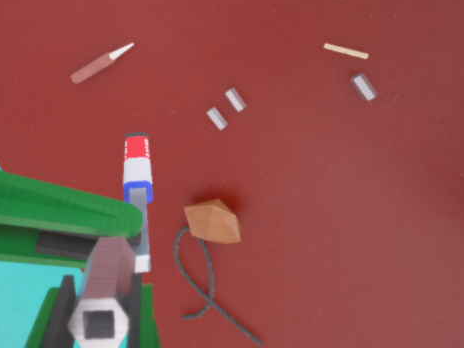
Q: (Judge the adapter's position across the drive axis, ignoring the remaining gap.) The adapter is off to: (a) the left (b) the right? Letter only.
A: a

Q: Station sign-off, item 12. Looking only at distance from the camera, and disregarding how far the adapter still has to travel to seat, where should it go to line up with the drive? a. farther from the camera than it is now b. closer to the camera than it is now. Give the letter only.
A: a

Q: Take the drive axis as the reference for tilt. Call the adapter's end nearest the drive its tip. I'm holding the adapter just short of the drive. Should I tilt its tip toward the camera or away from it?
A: Toward the camera.

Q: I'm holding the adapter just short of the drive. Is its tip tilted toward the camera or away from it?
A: Away from the camera.

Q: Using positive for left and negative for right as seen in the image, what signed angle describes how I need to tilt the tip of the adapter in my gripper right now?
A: 3°
